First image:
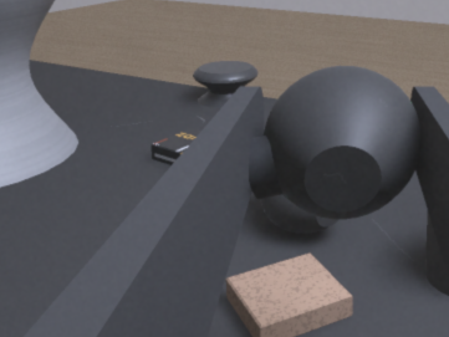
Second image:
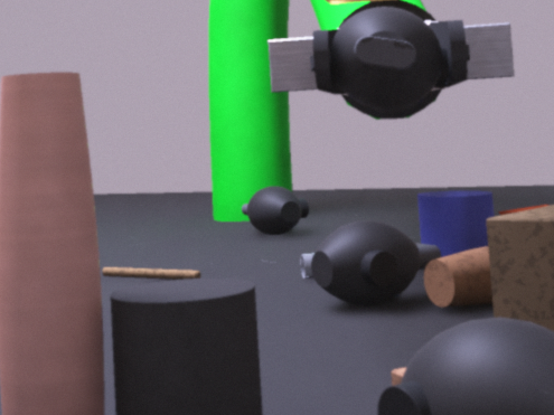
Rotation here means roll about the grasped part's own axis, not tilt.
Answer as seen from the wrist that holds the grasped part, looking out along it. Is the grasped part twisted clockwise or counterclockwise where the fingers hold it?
Counterclockwise
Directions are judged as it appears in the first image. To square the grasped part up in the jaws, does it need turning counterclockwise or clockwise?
Clockwise
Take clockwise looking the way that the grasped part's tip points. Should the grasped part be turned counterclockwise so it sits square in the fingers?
No
